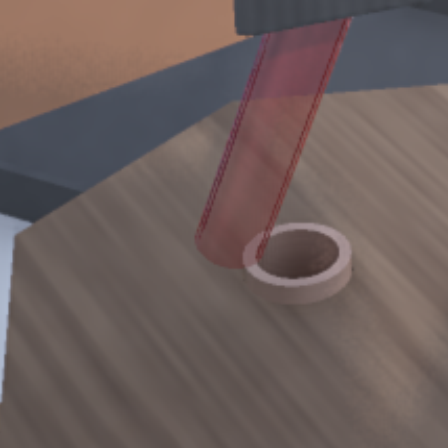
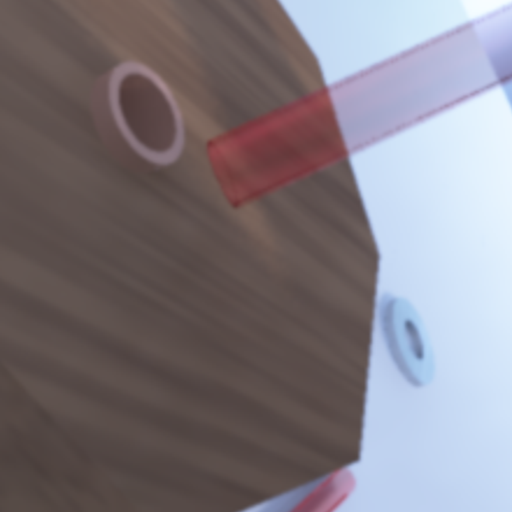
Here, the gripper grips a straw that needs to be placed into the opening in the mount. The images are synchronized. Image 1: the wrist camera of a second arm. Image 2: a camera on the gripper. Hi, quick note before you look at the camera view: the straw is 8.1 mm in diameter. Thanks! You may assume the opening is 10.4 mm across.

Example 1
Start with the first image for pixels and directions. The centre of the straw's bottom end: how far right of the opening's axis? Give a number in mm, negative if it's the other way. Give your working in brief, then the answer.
Leading end at (229, 244), opening at (297, 253)
Gap along the axis ≈ 8.3 mm
Pushed straight in, it lands at (234, 299)
Its miss has a component of 66.3 px left
Scale that way ≈ 8.35 px/mm
Offset = 66.3 / 8.35 = 7.9 mm
So: -7.9
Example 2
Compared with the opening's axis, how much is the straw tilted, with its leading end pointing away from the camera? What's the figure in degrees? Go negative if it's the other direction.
8
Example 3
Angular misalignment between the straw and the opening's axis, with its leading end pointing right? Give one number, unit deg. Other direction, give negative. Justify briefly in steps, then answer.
Leading end at (229, 244)
30 mm back along its center line: (299, 49)
If it were straight, that would be at (211, 22)
The difference has a component of 85.6 px right
At about 9.54 px/mm, that's 85.6 / 9.54 = 9.0 mm
Its tail end leans asin(9.0 / 30) = 17° that way, so its leading end points left
So: -17
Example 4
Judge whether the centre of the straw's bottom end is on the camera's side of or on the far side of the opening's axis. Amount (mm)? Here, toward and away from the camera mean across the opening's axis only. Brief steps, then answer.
The first image: leading end at (229, 244), opening at (297, 253)
The second image: leading end at (222, 174), opening at (148, 112)
Let g be the gap along the axis, d the offset away from the first image's camera, and s the offset to the right in the first image
s ≈ -7.9 mm
In the first image it looks 1.7 mm out along the axis: 0.8 g + 0.6 d + 0.01 s = 1.7
In the second image it looks 9.9 mm across the axis (down is positive): -0.97 d - 0.26 s = 9.9
Solving: g = 8.3 mm, d = -8.1 mm
So: 8.1 mm to the camera's side
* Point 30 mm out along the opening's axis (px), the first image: (286, 48)
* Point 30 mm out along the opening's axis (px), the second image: (359, 1)
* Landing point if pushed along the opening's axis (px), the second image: (164, 201)
